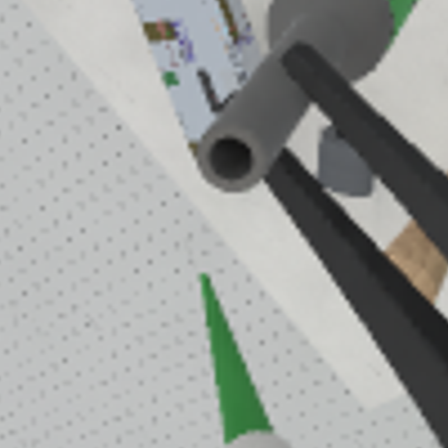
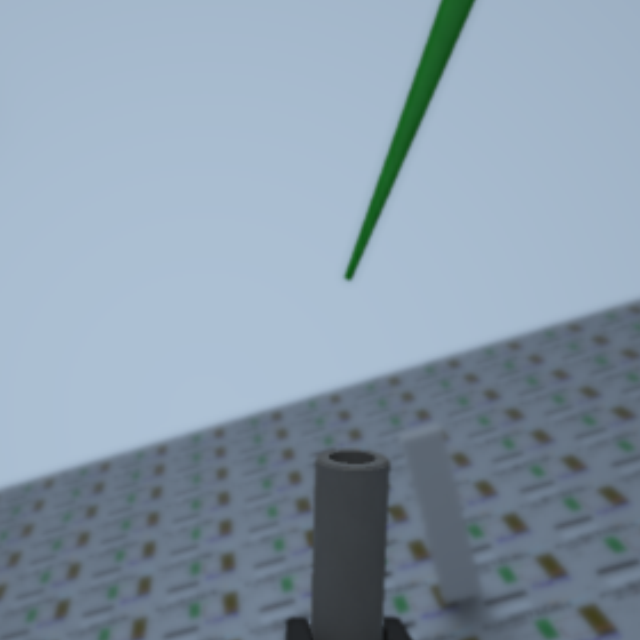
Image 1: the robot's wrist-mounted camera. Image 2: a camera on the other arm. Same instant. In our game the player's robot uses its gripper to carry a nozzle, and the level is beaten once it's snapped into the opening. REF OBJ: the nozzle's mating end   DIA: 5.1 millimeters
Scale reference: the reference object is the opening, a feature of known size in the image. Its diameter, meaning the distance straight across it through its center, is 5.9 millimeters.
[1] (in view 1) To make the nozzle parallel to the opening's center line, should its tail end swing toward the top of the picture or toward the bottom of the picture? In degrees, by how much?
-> 6° down

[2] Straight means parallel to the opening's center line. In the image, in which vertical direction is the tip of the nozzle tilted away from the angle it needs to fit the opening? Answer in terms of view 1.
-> Down

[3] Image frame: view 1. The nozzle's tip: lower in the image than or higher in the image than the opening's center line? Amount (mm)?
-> 6.5 mm lower

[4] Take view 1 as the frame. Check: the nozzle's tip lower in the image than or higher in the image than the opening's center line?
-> Lower

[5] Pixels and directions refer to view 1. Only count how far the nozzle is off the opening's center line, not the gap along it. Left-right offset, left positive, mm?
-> -2.7 mm

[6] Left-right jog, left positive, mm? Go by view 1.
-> 2.7 mm

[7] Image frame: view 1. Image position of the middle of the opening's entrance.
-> (230, 159)

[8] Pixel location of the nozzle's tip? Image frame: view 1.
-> (203, 276)

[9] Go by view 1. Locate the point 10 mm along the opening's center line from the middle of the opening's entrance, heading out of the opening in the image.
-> (211, 185)

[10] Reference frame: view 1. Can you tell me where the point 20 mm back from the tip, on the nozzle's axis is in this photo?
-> (220, 334)

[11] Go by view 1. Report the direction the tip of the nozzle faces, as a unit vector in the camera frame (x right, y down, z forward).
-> [-0.01, -0.31, 0.95]

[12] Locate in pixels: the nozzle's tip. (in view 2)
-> (347, 279)

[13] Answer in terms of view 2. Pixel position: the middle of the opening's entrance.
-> (352, 457)

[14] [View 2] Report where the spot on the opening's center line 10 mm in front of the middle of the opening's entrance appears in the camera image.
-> (355, 379)

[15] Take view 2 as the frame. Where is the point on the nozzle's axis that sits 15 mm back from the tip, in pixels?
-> (398, 150)

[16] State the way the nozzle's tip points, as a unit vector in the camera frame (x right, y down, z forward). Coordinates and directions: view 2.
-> [-0.31, 0.88, 0.36]

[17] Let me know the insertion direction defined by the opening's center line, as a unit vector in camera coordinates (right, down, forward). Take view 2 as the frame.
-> [0.00, 0.97, 0.22]

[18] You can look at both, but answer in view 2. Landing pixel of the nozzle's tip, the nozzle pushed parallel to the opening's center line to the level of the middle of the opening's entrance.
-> (341, 472)

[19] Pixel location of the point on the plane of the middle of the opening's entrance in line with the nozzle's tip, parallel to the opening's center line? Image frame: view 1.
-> (249, 208)

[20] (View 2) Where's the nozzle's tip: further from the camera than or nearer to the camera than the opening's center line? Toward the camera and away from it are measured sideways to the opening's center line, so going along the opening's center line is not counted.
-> Nearer

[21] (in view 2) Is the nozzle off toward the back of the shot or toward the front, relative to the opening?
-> Toward the front
